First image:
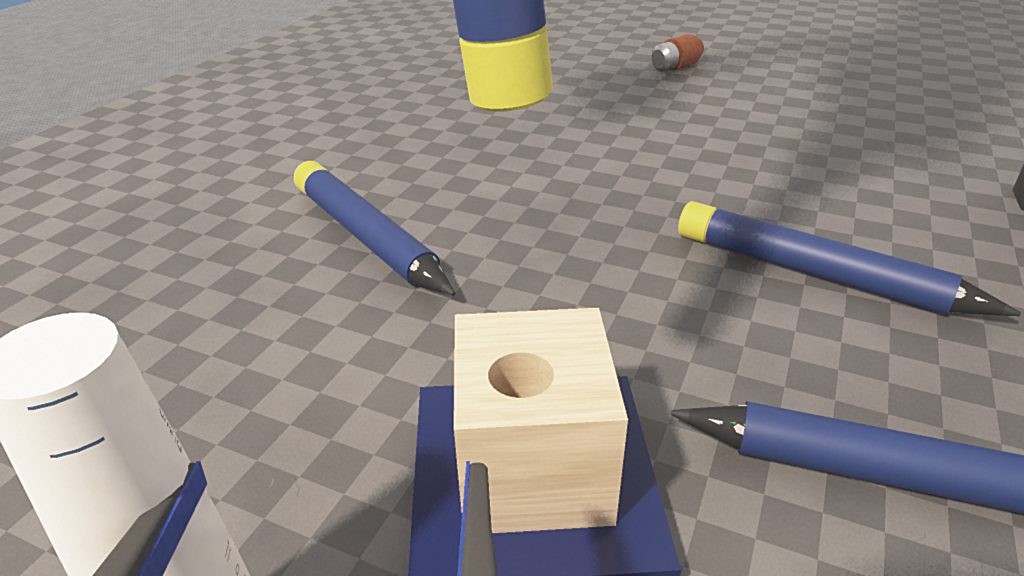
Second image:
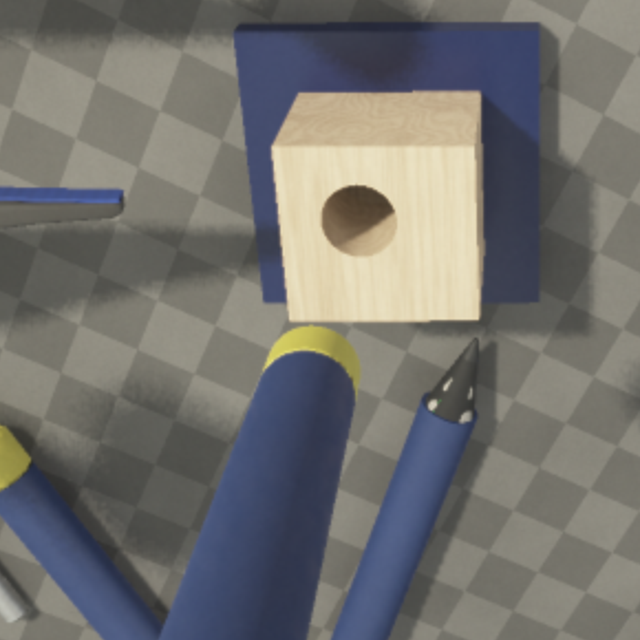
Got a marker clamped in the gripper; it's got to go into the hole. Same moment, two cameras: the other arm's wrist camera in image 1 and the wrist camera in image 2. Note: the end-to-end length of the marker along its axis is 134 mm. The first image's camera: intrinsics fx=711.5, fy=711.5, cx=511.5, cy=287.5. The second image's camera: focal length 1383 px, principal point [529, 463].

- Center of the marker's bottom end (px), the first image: [511, 97]
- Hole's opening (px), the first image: [520, 374]
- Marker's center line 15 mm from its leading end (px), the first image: [501, 19]
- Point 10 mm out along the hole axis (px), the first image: [520, 344]
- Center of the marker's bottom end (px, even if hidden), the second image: [314, 368]
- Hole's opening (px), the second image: [358, 221]
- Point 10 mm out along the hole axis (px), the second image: [354, 238]
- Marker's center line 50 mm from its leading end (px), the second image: [279, 489]
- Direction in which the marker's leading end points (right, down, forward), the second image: [-0.04, -0.41, 0.91]
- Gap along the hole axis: 73.9 mm
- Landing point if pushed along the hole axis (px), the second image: [358, 216]
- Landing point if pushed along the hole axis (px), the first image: [516, 374]
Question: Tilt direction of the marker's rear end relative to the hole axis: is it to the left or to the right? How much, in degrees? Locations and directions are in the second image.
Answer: 0°
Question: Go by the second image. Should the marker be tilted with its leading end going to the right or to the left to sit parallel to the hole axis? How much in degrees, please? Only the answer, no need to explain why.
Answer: 0°
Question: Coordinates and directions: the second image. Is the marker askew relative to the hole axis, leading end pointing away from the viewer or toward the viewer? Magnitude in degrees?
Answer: Away, 7°
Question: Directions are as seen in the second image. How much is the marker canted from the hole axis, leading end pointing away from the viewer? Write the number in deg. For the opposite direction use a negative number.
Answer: 7
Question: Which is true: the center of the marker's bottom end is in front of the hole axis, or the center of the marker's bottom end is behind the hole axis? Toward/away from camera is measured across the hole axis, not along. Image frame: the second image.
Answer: In front
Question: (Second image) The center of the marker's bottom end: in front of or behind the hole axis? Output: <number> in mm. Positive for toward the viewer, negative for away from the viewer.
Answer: 1.1
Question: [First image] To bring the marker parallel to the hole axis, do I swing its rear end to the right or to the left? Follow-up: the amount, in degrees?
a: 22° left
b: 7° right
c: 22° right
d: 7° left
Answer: b
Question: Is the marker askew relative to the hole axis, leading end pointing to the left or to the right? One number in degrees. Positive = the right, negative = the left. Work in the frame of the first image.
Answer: 7
